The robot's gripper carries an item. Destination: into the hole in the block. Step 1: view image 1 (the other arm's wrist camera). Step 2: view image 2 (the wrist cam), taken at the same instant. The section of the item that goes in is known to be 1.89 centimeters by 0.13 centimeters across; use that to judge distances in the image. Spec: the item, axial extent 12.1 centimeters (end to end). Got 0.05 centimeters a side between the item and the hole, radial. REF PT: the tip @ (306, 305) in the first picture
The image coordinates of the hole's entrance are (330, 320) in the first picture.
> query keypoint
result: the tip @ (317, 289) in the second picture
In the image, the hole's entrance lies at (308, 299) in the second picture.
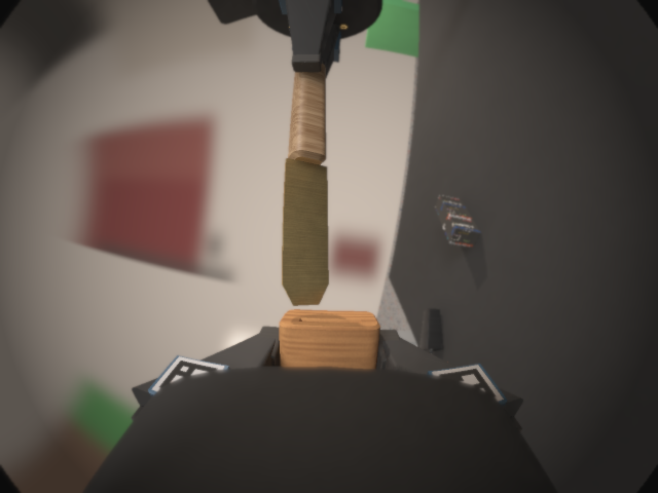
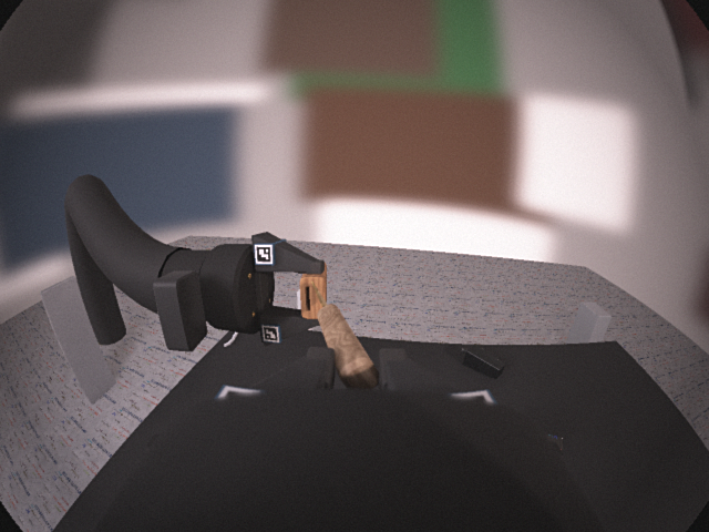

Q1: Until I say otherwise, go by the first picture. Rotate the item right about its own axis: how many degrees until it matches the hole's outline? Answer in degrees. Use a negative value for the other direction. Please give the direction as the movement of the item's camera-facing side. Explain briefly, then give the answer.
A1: Across its tip, its midline runs from (293, 305) to (318, 304)
Matched to the hole, that would run from (292, 305) to (320, 305)
So it's rolled about 29° right
Answer: -29
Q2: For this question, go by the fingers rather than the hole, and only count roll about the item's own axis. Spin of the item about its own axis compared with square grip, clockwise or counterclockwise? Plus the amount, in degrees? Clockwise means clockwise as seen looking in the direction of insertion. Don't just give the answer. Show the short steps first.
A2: Across its tip, its midline runs from (293, 305) to (318, 304)
Square in the fingers, that would run from (292, 305) to (320, 305)
So it's rolled about 30° counterclockwise
Answer: 30 degrees counterclockwise
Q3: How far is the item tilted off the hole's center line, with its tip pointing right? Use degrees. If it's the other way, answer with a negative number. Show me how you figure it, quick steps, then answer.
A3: Tip at (306, 305)
50 mm back along its center line: (306, 179)
If it were straight, that would be at (309, 172)
The difference has a component of 3.8 px left
At about 2.54 px/mm, that's 3.8 / 2.54 = 1.5 mm
Its tail end leans asin(1.5 / 50) = 2° that way, so its tip points right
Answer: +2
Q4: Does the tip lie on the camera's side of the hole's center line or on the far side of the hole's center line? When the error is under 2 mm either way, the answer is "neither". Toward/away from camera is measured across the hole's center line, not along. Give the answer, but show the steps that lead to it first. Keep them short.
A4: The first picture: tip at (306, 305), hole at (330, 320)
The second picture: tip at (317, 289), hole at (308, 299)
Let g be the gap along the axis, d the offset away from the first picture's camera, and s the offset to the right in the first picture
s ≈ -8.8 mm
In the first picture it looks 5.6 mm out along the axis: 0.95 g + 0.33 d + 0.02 s = 5.6
In the second picture it looks 5.1 mm across the axis (right is positive): 0.95 d + 0.3 s = 5.1
Solving: g = 3.2 mm, d = 8.1 mm
Answer: far side
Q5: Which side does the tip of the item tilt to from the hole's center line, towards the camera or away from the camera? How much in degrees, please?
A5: 10 degrees towards
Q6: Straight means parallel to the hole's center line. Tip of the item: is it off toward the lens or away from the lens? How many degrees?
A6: Toward the lens, 10°
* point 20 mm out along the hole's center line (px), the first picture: (332, 264)
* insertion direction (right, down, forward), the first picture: [-0.03, 1.00, 0.03]
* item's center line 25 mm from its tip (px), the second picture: (321, 299)
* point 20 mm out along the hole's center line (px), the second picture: (306, 308)
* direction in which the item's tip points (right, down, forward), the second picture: [-0.26, -0.18, 0.95]
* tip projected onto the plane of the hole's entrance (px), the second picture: (317, 288)
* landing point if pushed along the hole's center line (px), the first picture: (306, 313)
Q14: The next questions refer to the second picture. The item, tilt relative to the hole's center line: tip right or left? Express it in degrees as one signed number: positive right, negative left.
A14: -9
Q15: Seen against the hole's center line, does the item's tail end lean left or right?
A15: right
